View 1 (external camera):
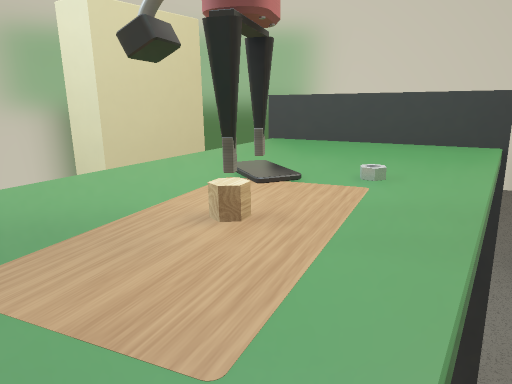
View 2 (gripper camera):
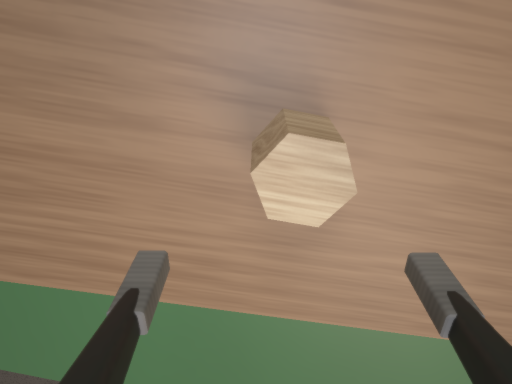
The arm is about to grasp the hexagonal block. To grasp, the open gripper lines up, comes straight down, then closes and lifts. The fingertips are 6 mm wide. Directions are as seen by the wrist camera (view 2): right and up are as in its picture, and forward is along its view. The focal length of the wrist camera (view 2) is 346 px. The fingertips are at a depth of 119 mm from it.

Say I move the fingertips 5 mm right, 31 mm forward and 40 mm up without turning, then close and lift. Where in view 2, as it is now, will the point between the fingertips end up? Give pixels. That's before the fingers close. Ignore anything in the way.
(292, 154)

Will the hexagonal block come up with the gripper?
Yes.
